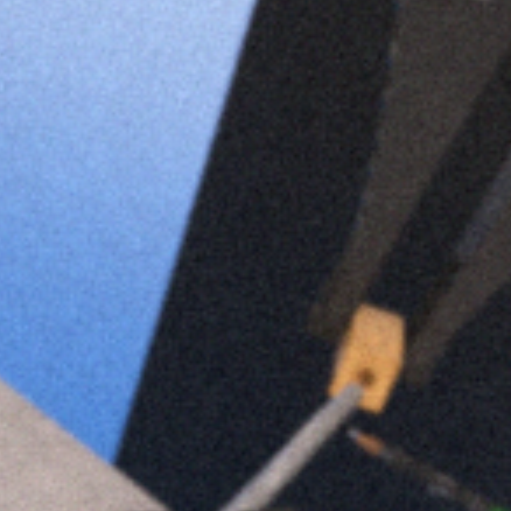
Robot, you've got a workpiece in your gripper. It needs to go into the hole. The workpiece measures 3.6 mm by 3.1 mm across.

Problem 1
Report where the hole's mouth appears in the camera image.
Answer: (365,378)
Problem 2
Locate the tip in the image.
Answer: (355,391)
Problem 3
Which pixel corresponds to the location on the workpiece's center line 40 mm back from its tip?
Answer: (267,484)
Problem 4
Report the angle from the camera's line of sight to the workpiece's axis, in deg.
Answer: 25 degrees
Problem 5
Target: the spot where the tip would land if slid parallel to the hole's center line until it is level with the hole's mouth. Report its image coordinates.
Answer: (359,362)
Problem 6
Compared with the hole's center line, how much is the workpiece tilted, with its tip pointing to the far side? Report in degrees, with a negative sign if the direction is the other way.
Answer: 1
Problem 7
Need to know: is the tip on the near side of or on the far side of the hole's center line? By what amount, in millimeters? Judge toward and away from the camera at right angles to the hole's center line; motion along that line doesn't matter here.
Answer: near side, 2.9 mm
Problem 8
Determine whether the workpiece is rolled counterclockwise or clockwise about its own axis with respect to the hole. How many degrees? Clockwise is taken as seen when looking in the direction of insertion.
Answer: Can't tell exactly from this view: somewhere between 21 degrees clockwise and 23 degrees counterclockwise. I'd look again from closer, or from another side.
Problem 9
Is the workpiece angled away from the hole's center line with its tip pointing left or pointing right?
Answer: right
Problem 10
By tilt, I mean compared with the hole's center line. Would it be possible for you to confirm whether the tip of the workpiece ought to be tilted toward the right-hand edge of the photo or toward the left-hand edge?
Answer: It ought to be tilted toward the left-hand edge.
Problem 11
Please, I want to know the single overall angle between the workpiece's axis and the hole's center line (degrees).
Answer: 15 degrees
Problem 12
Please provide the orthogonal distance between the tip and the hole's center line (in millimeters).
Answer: 3.2 mm
